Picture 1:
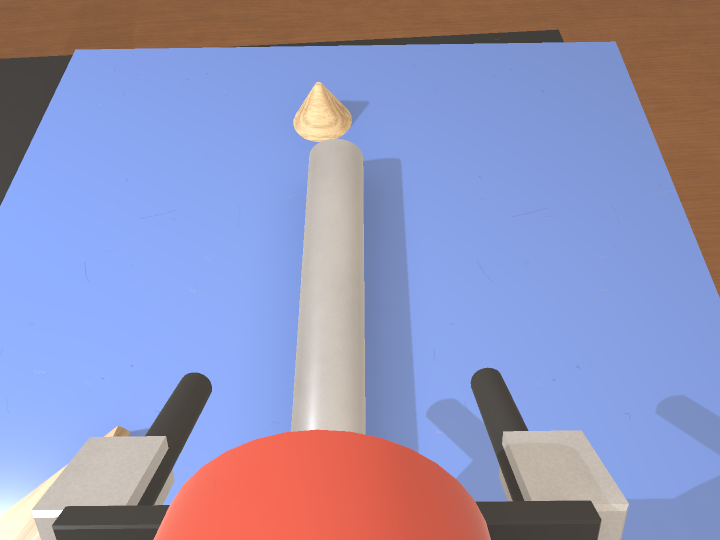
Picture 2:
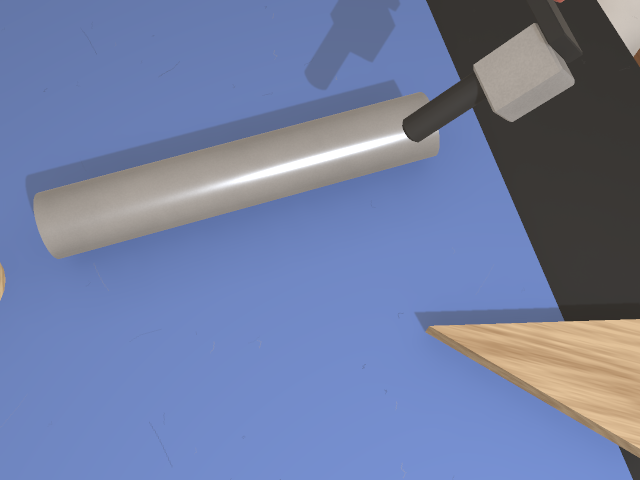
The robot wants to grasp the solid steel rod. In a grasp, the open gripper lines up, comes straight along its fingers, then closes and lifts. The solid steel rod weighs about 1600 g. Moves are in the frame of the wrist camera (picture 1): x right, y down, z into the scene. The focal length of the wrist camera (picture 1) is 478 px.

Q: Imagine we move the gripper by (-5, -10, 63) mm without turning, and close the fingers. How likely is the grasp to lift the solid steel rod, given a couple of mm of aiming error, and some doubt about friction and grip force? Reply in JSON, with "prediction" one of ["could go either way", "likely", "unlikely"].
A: {"prediction": "unlikely"}

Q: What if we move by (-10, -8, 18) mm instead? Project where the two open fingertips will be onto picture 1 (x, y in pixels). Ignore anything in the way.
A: (200, 351) and (432, 347)

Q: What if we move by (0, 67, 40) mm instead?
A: (241, 516) and (448, 514)
